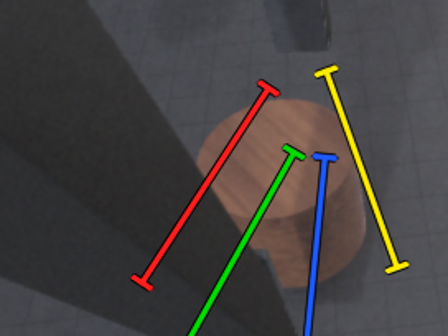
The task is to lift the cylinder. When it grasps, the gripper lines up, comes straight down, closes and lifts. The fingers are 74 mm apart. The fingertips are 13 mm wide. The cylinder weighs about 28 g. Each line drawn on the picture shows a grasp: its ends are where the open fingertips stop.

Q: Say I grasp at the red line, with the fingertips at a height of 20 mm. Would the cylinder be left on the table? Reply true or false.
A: true
